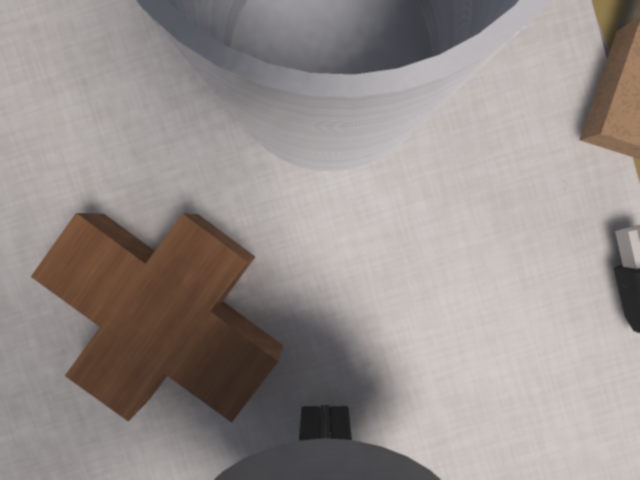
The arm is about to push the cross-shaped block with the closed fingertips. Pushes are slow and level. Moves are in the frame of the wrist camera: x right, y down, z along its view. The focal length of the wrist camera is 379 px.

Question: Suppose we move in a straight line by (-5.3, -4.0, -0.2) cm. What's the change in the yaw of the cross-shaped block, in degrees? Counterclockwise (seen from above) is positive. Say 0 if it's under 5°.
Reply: 0
